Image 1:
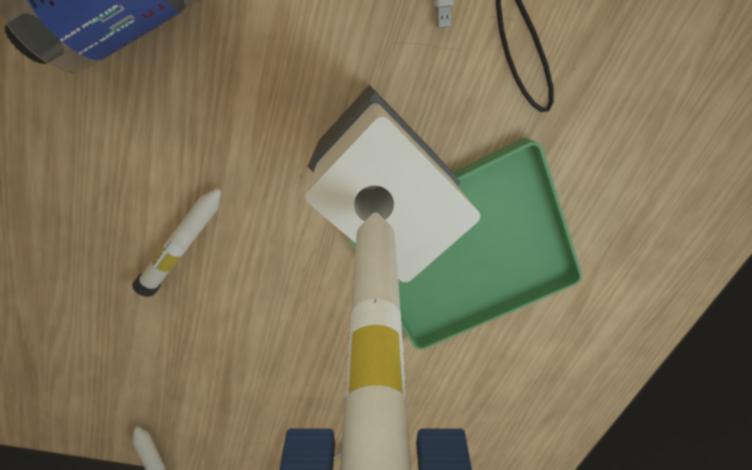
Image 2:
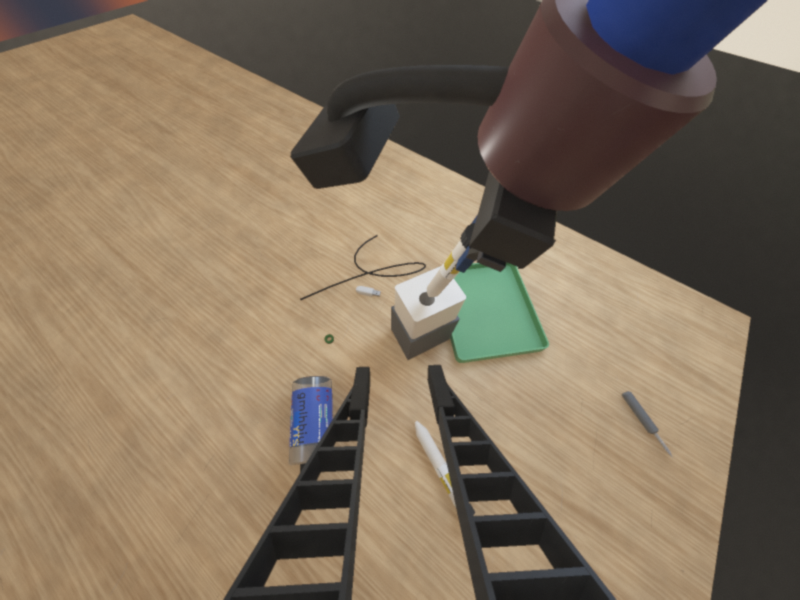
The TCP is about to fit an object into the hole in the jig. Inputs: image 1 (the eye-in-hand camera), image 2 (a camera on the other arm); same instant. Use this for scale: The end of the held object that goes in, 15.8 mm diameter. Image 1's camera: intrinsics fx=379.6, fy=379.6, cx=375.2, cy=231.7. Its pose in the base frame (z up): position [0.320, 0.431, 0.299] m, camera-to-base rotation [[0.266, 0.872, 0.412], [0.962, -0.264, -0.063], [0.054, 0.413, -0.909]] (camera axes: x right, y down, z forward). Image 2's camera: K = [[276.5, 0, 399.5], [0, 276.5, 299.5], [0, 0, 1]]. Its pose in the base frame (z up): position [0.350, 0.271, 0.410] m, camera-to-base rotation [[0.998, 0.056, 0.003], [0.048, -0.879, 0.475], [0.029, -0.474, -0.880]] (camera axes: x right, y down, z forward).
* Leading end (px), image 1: [375, 216]
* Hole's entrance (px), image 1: [374, 204]
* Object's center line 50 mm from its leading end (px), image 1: [375, 298]
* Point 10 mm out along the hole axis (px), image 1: [375, 212]
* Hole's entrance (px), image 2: [426, 298]
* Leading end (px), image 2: [429, 295]
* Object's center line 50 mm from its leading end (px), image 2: [445, 275]
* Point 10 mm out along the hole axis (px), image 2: [427, 294]
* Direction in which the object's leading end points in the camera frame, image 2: [-0.20, 0.36, 0.91]
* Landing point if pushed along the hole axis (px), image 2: [428, 299]
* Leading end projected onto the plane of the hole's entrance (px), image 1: [374, 209]
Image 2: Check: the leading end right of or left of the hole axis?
Right
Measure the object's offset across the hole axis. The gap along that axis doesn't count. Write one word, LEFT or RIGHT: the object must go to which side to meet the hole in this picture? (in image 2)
LEFT
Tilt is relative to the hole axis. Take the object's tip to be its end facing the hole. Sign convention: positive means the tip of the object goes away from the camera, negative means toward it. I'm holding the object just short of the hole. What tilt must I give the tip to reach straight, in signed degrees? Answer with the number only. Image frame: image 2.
-4
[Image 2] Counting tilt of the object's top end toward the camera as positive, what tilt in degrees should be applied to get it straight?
-4°
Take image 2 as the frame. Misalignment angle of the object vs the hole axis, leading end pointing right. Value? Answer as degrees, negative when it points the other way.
-11
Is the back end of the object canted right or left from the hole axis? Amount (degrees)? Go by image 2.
Right, 11°
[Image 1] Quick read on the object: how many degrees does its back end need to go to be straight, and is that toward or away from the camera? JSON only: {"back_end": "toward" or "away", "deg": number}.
{"back_end": "toward", "deg": 11}
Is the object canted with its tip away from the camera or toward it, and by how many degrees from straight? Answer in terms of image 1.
Tip toward the camera, 11°
